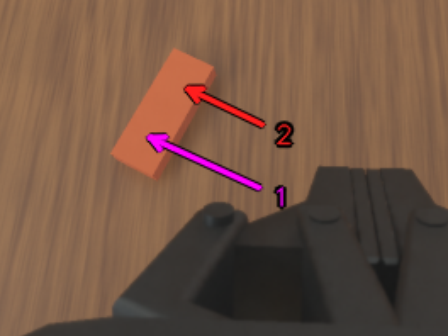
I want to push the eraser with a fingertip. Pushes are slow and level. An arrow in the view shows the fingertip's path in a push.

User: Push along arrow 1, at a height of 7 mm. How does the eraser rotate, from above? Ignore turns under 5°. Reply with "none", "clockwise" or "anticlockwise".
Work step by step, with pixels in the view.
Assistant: The push goes from (259, 187) to (150, 137).
In the view, it goes mostly left.
The center of mass is at (165, 112).
The push's line passes below the center of mass.
Pushing left, below the center of mass, turns it clockwise.
Answer: clockwise
